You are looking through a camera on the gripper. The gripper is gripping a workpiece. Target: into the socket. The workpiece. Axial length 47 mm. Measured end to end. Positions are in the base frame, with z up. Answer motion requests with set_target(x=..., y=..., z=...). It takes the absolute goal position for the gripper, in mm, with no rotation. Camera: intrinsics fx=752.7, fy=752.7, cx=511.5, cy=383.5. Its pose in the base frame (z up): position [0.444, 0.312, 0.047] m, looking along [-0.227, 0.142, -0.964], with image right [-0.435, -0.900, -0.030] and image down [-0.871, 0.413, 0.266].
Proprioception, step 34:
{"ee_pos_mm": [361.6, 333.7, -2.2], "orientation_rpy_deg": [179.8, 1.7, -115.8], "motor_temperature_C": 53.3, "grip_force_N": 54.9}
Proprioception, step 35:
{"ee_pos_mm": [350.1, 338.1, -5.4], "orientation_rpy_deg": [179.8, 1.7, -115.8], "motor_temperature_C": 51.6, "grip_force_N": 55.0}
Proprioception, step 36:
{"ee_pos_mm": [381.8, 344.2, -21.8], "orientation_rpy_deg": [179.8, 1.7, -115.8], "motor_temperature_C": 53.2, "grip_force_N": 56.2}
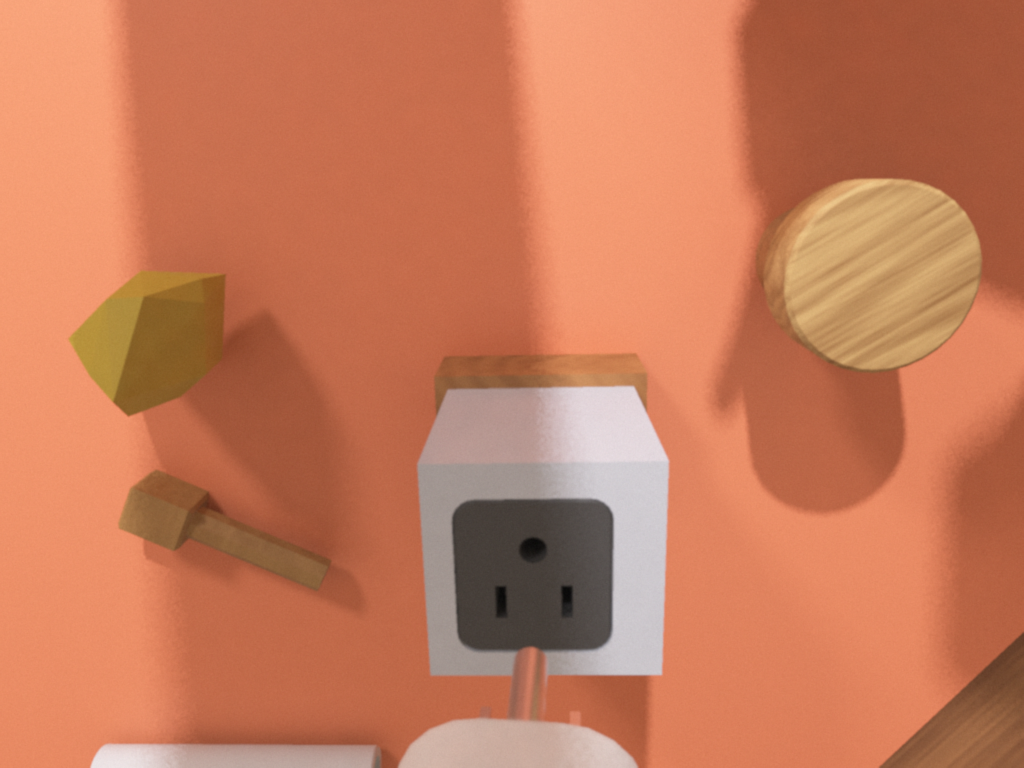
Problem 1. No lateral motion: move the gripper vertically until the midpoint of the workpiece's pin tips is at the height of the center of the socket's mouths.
set_target(x=381.8, y=344.2, z=-59.2)
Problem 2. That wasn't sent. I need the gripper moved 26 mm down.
set_target(x=381.8, y=344.2, z=-47.8)
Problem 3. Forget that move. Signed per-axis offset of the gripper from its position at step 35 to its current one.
[31.7, 6.1, -16.4]
